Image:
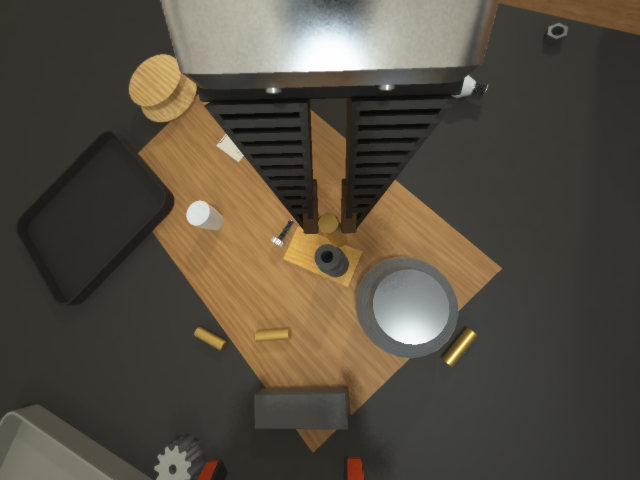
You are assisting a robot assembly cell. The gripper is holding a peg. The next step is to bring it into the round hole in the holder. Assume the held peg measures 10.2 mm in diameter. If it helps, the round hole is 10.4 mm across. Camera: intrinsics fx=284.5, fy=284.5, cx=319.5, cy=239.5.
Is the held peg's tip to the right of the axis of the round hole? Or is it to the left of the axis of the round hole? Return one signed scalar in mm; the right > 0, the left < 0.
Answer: 20.1

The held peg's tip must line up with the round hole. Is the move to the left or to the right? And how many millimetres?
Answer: 20.1 mm left

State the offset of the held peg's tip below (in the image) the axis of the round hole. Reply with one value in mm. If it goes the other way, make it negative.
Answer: 0.9

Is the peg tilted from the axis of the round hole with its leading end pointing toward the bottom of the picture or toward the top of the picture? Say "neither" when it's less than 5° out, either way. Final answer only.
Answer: neither

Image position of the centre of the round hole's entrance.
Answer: x=326, y=256

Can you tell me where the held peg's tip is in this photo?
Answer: x=339, y=239

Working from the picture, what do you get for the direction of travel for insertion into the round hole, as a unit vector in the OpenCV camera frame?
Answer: [0.21, 0.21, 0.95]

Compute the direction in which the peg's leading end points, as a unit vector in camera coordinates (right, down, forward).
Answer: [0.22, 0.22, 0.95]

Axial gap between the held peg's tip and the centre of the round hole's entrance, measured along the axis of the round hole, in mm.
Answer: Can't tell exactly from nearly end-on: roughly 61 to 86 mm. A look from the side would help.

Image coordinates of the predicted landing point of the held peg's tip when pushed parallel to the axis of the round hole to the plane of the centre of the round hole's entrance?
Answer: x=351, y=256

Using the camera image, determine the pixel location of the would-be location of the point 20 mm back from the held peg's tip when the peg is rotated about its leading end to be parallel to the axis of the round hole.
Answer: x=333, y=230
